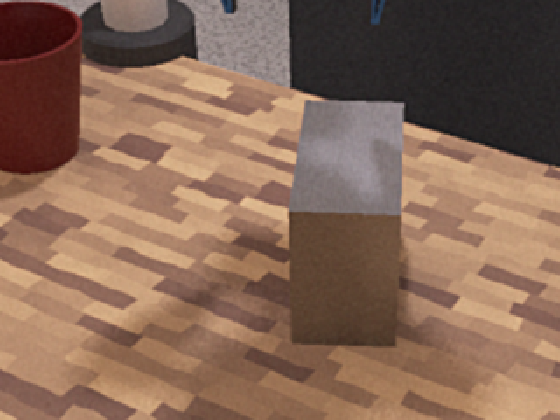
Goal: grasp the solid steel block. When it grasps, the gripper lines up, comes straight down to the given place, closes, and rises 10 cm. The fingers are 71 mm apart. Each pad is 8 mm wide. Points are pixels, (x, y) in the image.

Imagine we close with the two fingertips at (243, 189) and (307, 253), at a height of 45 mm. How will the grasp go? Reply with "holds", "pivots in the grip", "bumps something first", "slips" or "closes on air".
bumps something first
